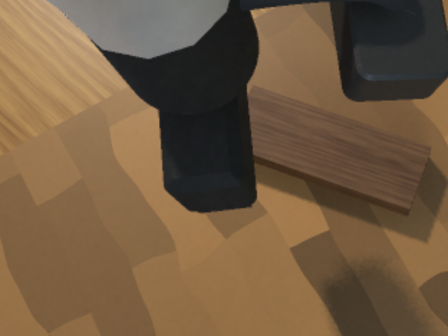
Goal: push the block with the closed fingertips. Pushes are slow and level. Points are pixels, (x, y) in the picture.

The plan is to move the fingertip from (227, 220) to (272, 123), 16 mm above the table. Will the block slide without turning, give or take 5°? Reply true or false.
false
